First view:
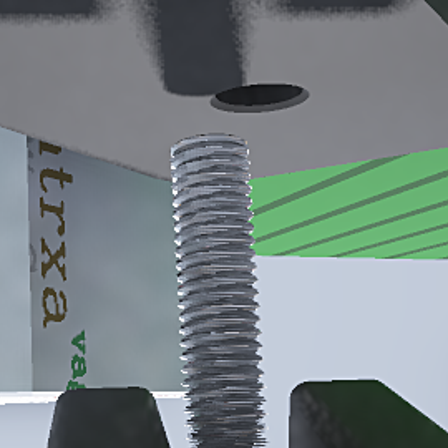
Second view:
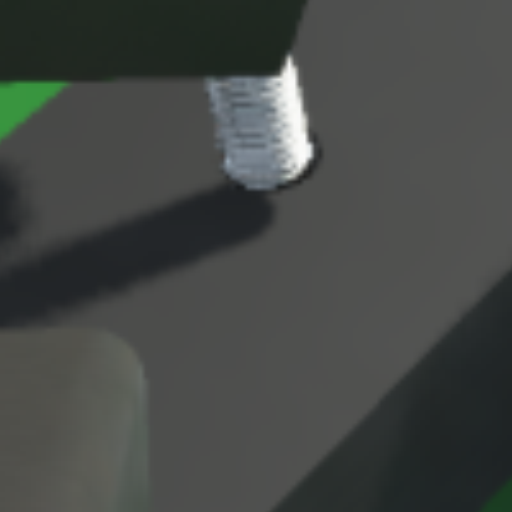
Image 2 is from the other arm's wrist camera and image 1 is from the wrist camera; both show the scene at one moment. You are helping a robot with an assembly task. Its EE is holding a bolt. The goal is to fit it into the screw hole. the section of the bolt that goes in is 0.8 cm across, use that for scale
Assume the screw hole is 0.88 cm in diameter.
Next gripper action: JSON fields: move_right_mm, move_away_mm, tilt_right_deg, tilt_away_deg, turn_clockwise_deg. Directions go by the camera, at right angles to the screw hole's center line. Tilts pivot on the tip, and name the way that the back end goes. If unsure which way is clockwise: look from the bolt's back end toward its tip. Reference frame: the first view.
{"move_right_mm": 5.2, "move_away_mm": 2.3, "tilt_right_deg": -1, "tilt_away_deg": 5, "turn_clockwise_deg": 0}
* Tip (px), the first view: [208, 146]
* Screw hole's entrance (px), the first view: [259, 98]
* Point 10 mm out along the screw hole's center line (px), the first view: [264, 196]
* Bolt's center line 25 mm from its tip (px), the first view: [224, 397]
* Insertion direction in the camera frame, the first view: [-0.03, -0.99, 0.11]
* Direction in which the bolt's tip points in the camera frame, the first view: [-0.03, -0.98, 0.20]
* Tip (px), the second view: [266, 157]
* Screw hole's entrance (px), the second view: [267, 154]
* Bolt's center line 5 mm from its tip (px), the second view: [258, 118]
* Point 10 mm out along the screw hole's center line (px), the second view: [261, 74]
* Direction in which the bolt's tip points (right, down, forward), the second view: [0.10, 0.72, 0.69]
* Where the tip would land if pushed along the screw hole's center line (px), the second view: [269, 198]
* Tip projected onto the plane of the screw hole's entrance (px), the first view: [206, 96]
